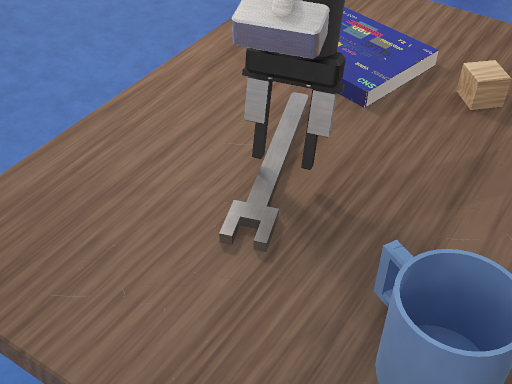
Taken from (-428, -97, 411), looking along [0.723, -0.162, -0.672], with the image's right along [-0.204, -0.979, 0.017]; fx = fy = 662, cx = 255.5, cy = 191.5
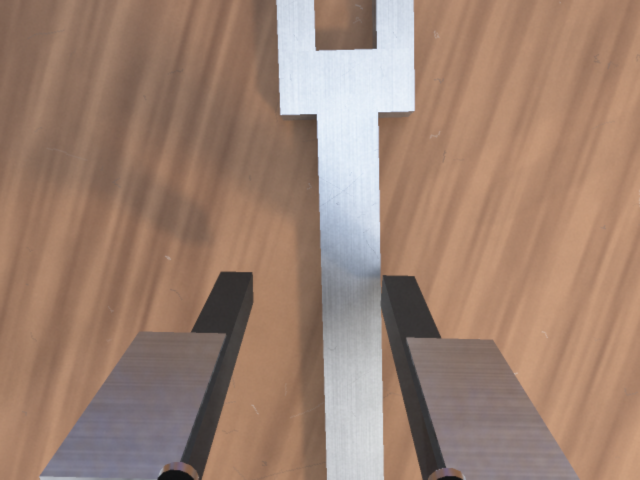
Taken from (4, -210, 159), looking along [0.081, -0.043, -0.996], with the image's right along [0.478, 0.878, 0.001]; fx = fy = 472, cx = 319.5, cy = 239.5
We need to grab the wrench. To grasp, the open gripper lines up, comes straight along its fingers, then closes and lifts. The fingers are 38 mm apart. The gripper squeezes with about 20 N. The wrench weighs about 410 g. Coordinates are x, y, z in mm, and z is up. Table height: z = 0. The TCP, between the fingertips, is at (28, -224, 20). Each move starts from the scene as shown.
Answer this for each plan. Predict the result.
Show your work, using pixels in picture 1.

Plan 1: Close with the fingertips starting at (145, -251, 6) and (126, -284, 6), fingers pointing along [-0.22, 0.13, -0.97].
Open fingertips: (281, 100) and (315, 107)
Their height above the table: 6 mm
Way in: clear.
The fingers overlap it by 6 mm from their tips.
Width at the pads: 18 mm
Once gripped, the pads press on it head-on.
Weight: about 410 g
Center of mass: (272, 167)
That's more twist than the pads can resist.
Answer: It swings in the fingers, since they grip too far from its center of mass.

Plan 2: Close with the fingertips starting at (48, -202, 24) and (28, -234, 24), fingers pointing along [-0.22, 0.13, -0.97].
Open fingertips: (255, 148) and (293, 157)
Their height above the table: 24 mm
Way in: clear.
Between the pads: nothing. They close 12 mm short of it.
Answer: The fingers miss it, and close on air.

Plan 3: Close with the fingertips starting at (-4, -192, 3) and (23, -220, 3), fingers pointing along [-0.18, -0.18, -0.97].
Open fingertips: (256, 202) and (278, 179)
Their height above the table: 3 mm
Way in: a finger hits the wrench at (274, 170).
Answer: A finger hits the wrench on the way in.

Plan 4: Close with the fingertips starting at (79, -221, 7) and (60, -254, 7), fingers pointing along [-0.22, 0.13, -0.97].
Open fingertips: (266, 140) and (303, 148)
Their height above the table: 7 mm
Way in: clear.
The fingers overlap it by 6 mm from their tips.
Width at the pads: 18 mm
Once gripped, the pads press on it head-on.
Weight: about 410 g
Center of mass: (272, 167)
The pads can hold that.
Answer: It's held firmly, and lifts cleanly.

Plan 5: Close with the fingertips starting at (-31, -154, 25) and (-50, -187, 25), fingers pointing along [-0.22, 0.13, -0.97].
Open fingertips: (218, 210) and (261, 221)
Their height above the table: 25 mm
Way in: clear.
Between the pads: nothing. They close 13 mm short of it.
Answer: The fingers miss it, and close on air.

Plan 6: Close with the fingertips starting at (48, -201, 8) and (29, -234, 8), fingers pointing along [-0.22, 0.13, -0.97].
Open fingertips: (254, 161) and (292, 169)
Their height above the table: 8 mm
Way in: clear.
The fingers overlap it by 5 mm from their tips.
Width at the pads: 18 mm
Once gripped, the pads press on it head-on.
Weight: about 410 g
Center of mass: (272, 167)
The pads can hold that.
Answer: It's held firmly, and lifts cleanly.

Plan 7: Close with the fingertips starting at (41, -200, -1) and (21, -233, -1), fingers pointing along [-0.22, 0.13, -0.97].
Open fingertips: (254, 173) and (292, 182)
Their height above the table: -1 mm
Way in: a finger hits the table at (295, 179).
Answer: A finger hits the table on the way in.

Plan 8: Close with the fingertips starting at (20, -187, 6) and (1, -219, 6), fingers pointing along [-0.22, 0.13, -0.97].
Open fingertips: (244, 183) and (283, 192)
Their height above the table: 6 mm
Way in: clear.
The fingers overlap it by 7 mm from their tips.
Width at the pads: 18 mm
Once gripped, the pads press on it head-on.
Weight: about 410 g
Center of mass: (272, 167)
The pads can hold that.
Answer: It's held firmly, and lifts cleanly.
